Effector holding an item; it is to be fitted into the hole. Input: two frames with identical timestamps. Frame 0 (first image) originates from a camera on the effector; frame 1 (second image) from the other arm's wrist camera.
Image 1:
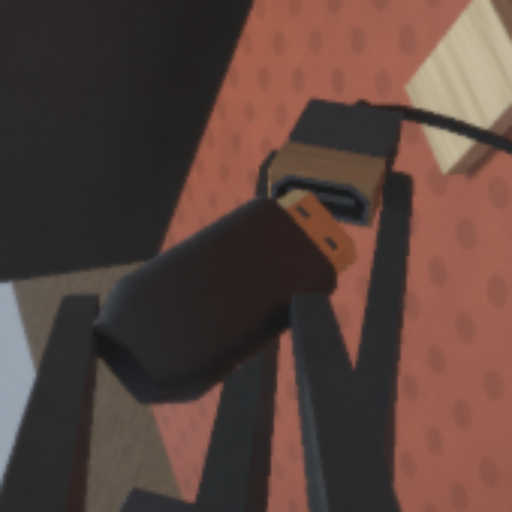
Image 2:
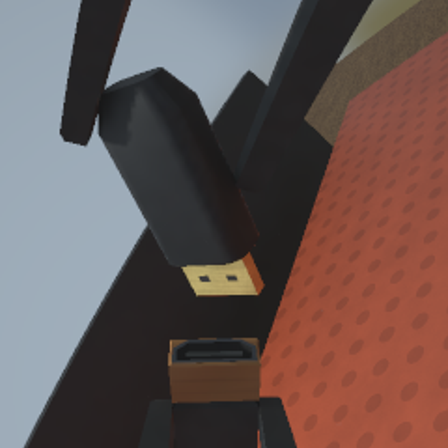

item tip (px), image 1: (326, 224)
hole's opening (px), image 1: (319, 198)
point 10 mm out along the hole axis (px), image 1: (305, 230)
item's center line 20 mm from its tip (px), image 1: (242, 282)
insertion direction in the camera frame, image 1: [0.31, -0.55, 0.78]
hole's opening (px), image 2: (214, 350)
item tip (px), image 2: (232, 288)
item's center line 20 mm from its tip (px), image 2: (188, 199)
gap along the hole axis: 12.3 mm
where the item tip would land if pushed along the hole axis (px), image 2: (232, 339)
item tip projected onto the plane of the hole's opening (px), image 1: (343, 185)
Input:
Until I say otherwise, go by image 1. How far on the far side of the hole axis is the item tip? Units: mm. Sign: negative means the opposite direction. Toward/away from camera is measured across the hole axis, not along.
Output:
-4.2
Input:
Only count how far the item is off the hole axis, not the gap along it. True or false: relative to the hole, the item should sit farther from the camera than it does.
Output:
True
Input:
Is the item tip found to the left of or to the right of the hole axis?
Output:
right
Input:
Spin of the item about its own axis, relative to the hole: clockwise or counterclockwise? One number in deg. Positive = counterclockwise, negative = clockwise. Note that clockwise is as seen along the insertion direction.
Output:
-31
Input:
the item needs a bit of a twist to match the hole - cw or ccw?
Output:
ccw
